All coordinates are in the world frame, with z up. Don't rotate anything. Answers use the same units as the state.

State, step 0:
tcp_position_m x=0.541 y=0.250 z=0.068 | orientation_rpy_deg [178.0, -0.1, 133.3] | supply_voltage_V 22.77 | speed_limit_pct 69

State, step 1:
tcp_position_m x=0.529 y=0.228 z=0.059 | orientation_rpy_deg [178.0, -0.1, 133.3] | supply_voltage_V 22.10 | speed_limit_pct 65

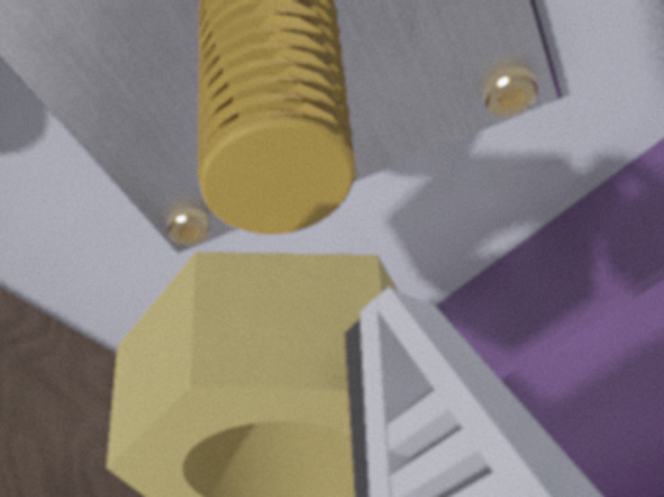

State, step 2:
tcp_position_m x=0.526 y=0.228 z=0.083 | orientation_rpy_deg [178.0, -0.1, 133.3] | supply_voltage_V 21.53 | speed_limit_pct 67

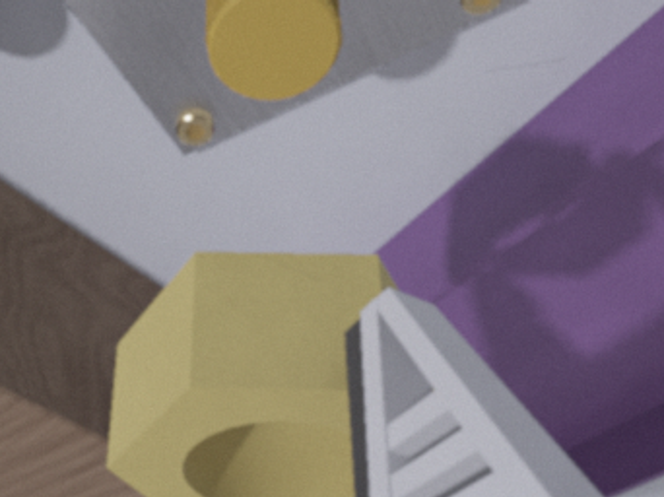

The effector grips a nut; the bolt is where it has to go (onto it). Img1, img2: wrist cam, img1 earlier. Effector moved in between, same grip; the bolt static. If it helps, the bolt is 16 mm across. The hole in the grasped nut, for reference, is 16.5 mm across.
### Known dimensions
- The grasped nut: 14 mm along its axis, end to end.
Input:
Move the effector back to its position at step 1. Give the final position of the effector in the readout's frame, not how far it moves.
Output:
x=0.529 y=0.228 z=0.059
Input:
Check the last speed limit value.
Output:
67%
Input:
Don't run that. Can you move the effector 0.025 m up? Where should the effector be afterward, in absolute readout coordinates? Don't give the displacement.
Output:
x=0.526 y=0.228 z=0.108
